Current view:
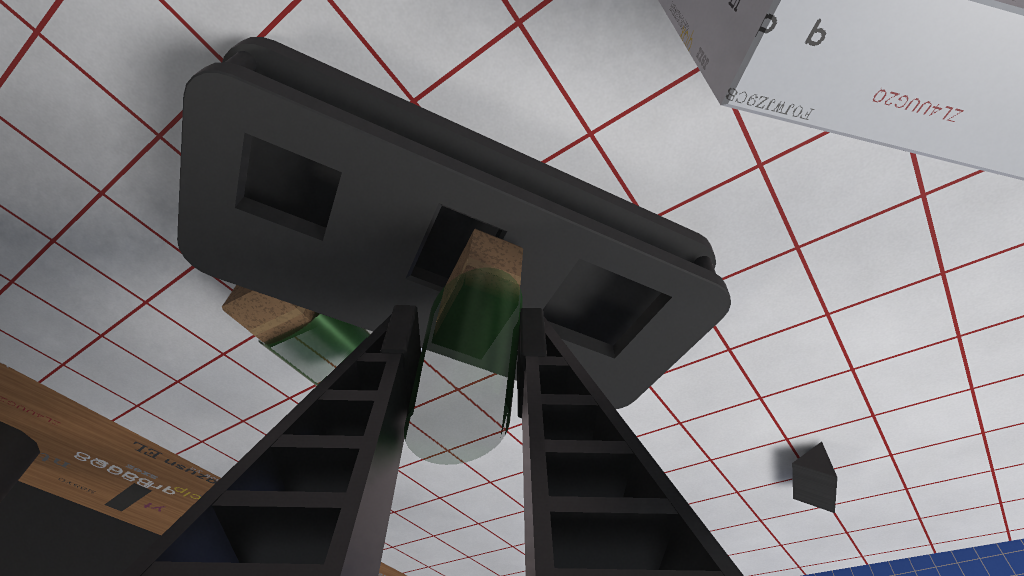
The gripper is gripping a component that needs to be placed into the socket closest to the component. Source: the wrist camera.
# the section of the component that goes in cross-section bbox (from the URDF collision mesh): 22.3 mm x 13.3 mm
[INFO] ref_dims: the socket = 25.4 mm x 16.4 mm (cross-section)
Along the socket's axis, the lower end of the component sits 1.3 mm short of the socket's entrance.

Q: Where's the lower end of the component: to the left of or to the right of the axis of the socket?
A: Right

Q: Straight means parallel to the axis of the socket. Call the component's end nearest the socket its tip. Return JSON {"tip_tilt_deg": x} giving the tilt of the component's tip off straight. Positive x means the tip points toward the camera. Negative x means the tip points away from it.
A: {"tip_tilt_deg": 2.3}

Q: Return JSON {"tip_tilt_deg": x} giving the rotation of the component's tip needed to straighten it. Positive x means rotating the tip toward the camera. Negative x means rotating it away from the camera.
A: {"tip_tilt_deg": -2.3}

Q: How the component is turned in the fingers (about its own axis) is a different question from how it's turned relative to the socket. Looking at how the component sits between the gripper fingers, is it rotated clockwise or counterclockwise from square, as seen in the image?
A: Clockwise

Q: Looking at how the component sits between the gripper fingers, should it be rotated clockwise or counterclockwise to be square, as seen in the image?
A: Counterclockwise

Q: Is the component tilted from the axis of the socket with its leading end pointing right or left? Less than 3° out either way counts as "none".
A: none
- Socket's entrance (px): (454, 256)
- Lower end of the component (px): (482, 266)
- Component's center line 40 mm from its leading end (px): (461, 392)
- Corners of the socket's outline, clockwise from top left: (441, 207), (502, 232), (465, 298), (409, 277)
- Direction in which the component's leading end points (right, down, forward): [0.08, -0.69, 0.72]
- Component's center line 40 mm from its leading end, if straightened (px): (464, 387)
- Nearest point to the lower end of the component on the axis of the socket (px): (453, 259)
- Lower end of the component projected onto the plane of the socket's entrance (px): (483, 263)
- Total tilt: 2.3°
